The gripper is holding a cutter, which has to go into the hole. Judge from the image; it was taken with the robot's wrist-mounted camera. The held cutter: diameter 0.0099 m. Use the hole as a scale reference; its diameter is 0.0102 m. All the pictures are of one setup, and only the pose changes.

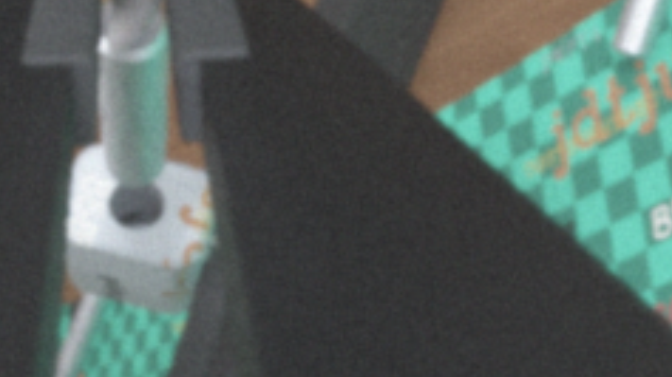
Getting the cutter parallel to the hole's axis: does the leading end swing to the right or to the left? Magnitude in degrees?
0 degrees

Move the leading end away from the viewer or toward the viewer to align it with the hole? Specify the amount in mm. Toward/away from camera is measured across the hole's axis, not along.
0.0 mm

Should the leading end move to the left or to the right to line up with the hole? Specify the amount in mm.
0.0 mm

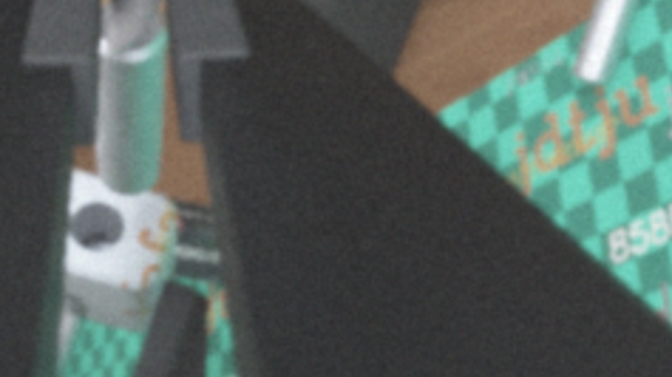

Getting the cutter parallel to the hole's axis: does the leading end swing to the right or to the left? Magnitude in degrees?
right, 1 degree

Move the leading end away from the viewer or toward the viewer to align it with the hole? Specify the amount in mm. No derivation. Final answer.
away, 0.8 mm

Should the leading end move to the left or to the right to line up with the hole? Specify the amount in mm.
left, 6.2 mm

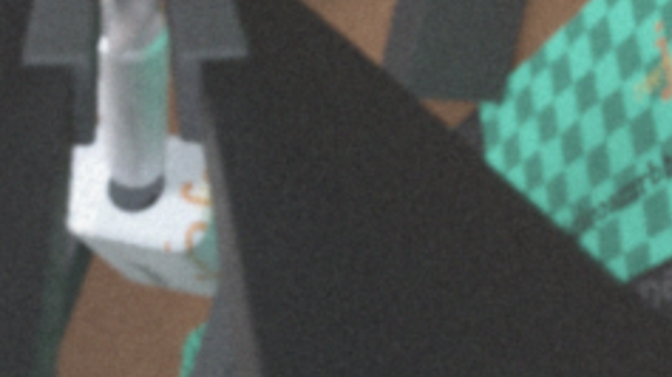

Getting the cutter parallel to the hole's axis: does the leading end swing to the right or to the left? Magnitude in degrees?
right, 16 degrees

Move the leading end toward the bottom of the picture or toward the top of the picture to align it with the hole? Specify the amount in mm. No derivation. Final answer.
down, 2.0 mm

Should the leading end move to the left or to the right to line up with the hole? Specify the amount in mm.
left, 1.8 mm
